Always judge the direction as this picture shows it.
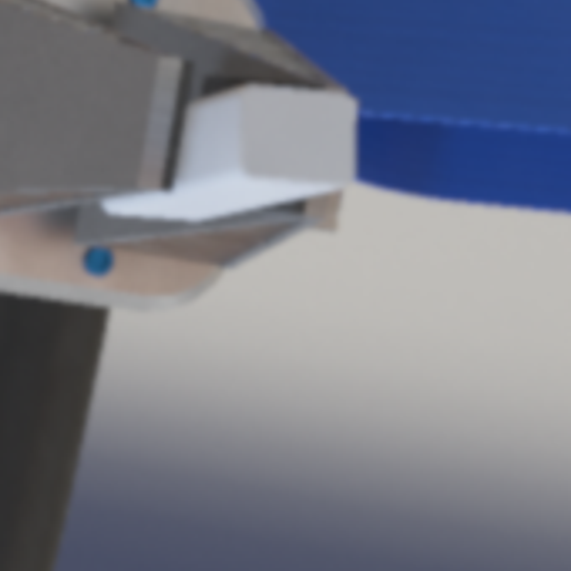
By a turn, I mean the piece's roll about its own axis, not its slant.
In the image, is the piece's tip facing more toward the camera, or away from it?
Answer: toward
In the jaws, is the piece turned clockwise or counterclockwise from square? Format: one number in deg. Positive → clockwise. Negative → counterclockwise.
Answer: -5
